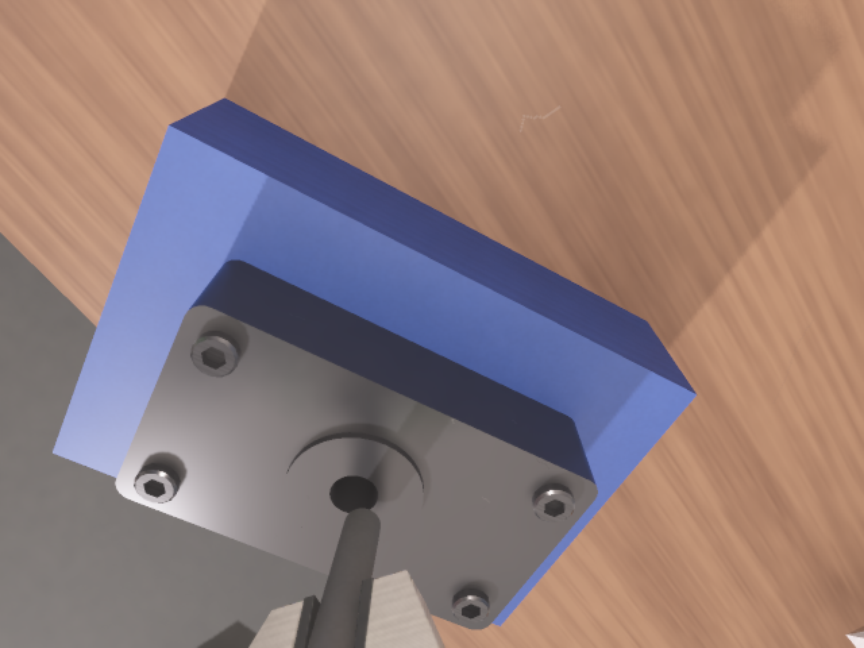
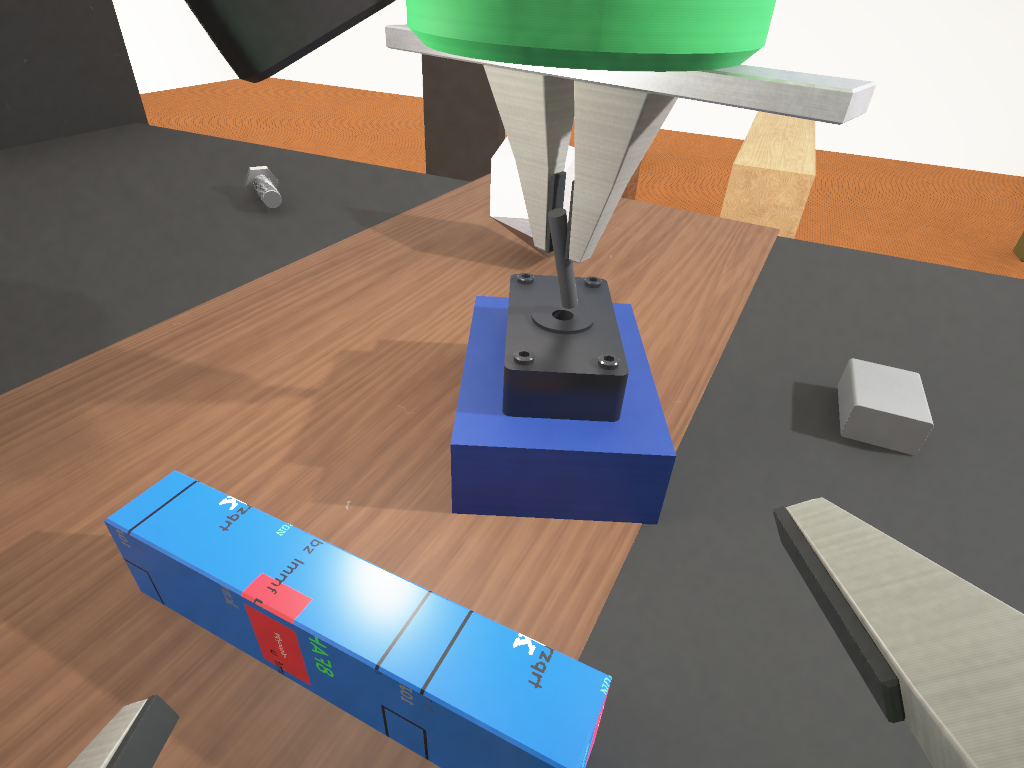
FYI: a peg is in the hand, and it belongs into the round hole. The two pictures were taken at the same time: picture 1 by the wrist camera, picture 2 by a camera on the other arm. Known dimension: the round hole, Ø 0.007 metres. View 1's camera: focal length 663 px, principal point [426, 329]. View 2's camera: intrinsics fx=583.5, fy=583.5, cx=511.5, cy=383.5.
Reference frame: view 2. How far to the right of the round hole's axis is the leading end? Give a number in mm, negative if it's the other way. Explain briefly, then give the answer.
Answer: Leading end at [570, 303], round hole at [562, 315]
Gap along the axis ≈ 2.7 mm
Pushed straight in, it lands at [569, 311]
Its miss has a component of 5.8 px to the right
Scale that way ≈ 3.13 px/mm
Offset = 5.8 / 3.13 = 1.9 mm
Answer: 1.9

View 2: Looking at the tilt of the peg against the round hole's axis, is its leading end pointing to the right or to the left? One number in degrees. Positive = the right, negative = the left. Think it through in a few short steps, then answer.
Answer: Leading end at [570, 303]
30 mm back along its center line: [557, 218]
If it were straight, that would be at [580, 211]
The difference has a component of 21.6 px to the left
At about 3.49 px/mm, that's 21.6 / 3.49 = 6.2 mm
Its rear end leans asin(6.2 / 30) = 12° that way, so its leading end points to the right
Answer: 12

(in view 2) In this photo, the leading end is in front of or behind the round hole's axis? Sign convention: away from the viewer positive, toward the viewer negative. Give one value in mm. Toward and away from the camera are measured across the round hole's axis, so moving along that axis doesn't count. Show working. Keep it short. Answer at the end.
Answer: View 2: leading end at [570, 303], round hole at [562, 315]
View 1: leading end at [362, 525], round hole at [353, 495]
Let g be the gap along the axis, d the offset away from view 2's camera, and s the offset to the right in view 2
s ≈ 1.9 mm
In view 2 it looks 3.8 mm out along the axis: 0.88 g + 0.47 d = 3.8
In view 1 it looks 1.8 mm across the axis (right is positive): 0.91 d - 0.42 s = 1.8
Solving: g = 2.8 mm, d = 2.9 mm
Answer: 2.9

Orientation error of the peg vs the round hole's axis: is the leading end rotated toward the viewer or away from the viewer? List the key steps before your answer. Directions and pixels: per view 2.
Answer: If it were straight, the peg would be seen about 63° from end-on
It's seen about 54° from end-on
Its rear end leans 63 - 54 = 9° toward the viewer, so its leading end points away from the viewer
Answer: away
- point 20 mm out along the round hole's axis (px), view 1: [336, 610]
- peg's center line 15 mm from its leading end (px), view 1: [348, 586]
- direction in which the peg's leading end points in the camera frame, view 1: [0.02, -0.20, 0.98]
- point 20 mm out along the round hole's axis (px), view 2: [569, 255]
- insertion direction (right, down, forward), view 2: [-0.04, 0.82, 0.58]
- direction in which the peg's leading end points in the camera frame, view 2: [0.18, 0.72, 0.67]
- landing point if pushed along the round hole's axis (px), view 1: [364, 511]
